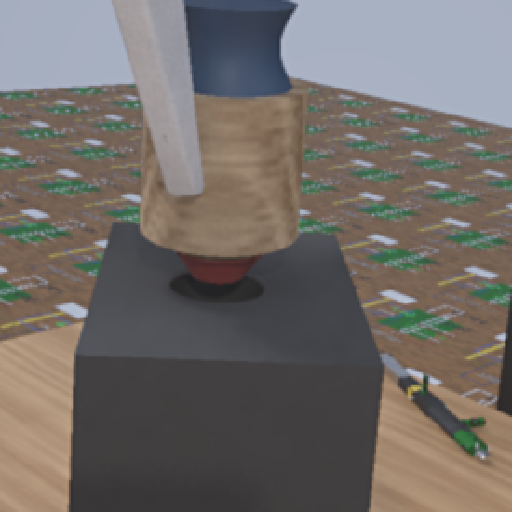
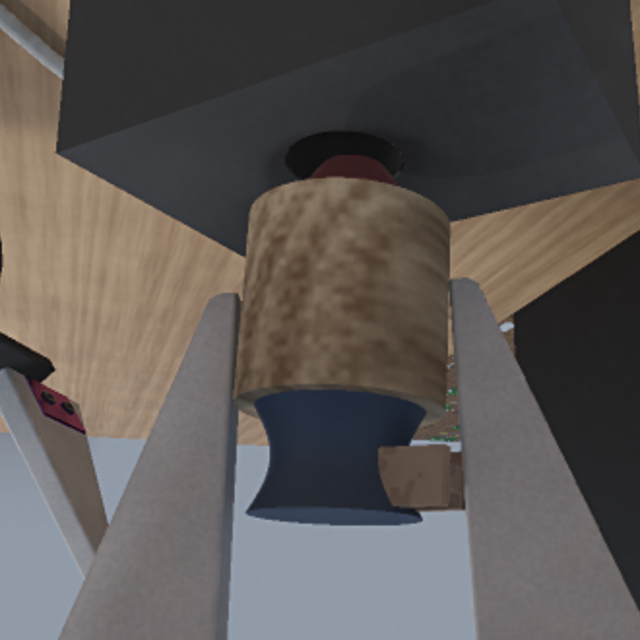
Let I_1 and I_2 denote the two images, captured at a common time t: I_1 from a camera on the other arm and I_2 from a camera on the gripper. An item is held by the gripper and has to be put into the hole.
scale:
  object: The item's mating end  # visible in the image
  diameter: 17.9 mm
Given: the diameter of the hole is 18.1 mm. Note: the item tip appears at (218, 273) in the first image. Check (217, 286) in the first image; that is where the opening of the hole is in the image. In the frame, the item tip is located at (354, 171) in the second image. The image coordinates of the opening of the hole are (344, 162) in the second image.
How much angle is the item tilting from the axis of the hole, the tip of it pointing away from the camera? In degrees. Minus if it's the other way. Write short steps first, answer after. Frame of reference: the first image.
If it were straight, the item would be seen about 72° from end-on
It's seen about 69° from end-on
Its back end leans 72 - 69 = 3° towards the camera, so its tip points away from the camera
Answer: 3
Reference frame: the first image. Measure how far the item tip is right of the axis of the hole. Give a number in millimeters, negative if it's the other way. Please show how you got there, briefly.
Tip at (218, 273), hole at (217, 286)
Gap along the axis ≈ 2.0 mm
Pushed straight in, it lands at (217, 283)
Its miss has a component of 0.4 px left
Scale that way ≈ 5.11 px/mm
Offset = 0.4 / 5.11 = 0.1 mm
Answer: -0.1
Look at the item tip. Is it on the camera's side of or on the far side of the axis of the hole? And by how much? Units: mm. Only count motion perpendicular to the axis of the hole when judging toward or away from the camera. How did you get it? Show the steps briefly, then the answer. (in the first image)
The first image: tip at (218, 273), hole at (217, 286)
The second image: tip at (354, 171), hole at (344, 162)
Let g be the gap along the axis, d the offset away from the first image's camera, and s the offset to the right in the first image
s ≈ -0.1 mm
In the first image it looks 2.4 mm out along the axis: 0.95 g + 0.33 d = 2.4
In the second image it looks 1.5 mm across the axis (right is positive): 0.87 d + 0.5 s = 1.5
Solving: g = 1.9 mm, d = 1.8 mm
Answer: far side, 1.8 mm
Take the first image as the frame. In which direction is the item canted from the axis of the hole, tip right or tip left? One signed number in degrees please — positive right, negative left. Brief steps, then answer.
Tip at (218, 273)
50 mm back along its center line: (229, 21)
If it were straight, that would be at (235, 20)
The difference has a component of 5.4 px left
At about 5.4 px/mm, that's 5.4 / 5.4 = 1.0 mm
Its back end leans asin(1.0 / 50) = 1° that way, so its tip points right
Answer: 1
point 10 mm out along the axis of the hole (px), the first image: (220, 237)
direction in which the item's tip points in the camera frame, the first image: [-0.07, 0.96, 0.27]
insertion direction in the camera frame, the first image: [-0.09, 0.97, 0.22]
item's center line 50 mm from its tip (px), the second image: (336, 490)
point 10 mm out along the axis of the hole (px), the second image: (344, 221)
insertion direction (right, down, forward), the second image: [-0.02, -0.97, 0.25]
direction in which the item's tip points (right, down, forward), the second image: [0.03, -0.97, 0.24]
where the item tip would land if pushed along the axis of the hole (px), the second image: (354, 160)
